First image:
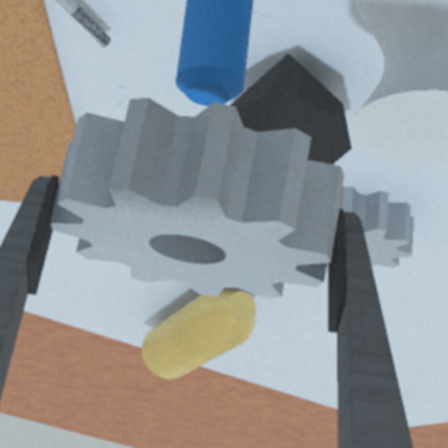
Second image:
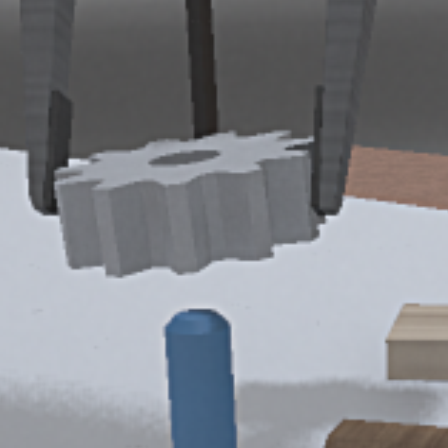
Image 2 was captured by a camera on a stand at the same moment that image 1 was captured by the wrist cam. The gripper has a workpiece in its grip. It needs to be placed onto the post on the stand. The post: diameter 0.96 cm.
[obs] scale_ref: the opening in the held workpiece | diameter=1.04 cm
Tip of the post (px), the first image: (208, 95)
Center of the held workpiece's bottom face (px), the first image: (204, 166)
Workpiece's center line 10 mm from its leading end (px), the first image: (190, 234)
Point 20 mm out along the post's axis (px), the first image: (191, 227)
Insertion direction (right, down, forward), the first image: [0.14, -0.94, 0.32]
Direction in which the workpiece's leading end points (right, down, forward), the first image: [0.21, -0.94, 0.28]
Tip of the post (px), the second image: (196, 314)
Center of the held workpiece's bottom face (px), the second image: (196, 240)
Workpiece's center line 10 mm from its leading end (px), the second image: (186, 172)
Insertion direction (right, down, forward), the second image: [0.04, 0.97, 0.25]
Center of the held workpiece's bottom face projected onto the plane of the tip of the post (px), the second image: (201, 314)
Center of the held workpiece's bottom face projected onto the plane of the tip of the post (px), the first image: (212, 95)
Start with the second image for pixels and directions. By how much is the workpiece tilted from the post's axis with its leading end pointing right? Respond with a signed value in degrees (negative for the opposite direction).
+4.5
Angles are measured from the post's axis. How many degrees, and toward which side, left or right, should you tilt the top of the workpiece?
4.5 degrees, right
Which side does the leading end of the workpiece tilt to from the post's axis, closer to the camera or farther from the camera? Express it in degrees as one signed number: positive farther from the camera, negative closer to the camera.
+0.9
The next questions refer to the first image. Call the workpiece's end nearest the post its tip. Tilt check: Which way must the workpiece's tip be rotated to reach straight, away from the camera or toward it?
The tip must be rotated 2.1° away from the camera.
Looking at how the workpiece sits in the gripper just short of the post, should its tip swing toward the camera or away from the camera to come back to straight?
Its tip should swing 2.1° away from the camera.
